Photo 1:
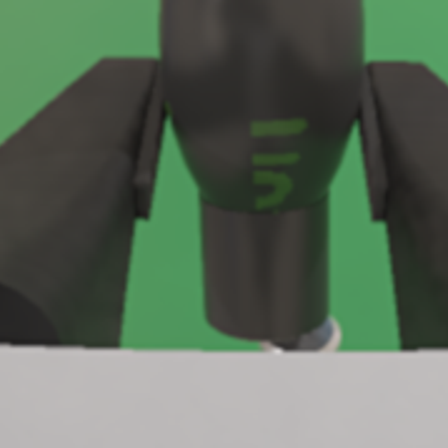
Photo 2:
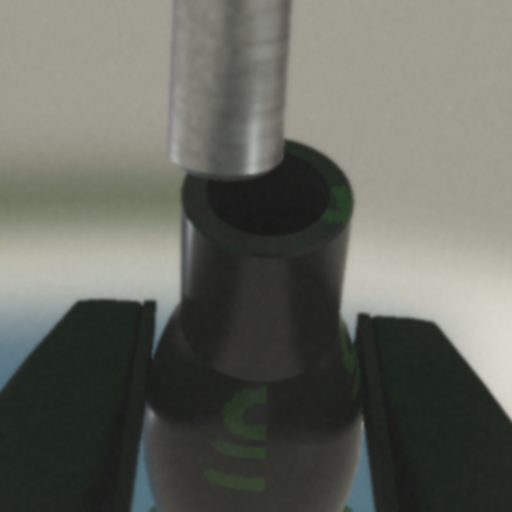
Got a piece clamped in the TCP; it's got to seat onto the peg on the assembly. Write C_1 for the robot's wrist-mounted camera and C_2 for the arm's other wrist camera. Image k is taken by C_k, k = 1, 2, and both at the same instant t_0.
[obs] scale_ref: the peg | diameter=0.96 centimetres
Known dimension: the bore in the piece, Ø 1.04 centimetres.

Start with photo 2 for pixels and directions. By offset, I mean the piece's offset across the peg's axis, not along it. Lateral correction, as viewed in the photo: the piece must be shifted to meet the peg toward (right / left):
Left
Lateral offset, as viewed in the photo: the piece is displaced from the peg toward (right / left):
Right
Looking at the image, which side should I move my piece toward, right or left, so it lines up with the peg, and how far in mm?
Left, 3.8 mm
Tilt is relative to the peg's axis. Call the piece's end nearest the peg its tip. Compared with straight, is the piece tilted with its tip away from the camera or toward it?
It's tilted with its tip toward the camera.
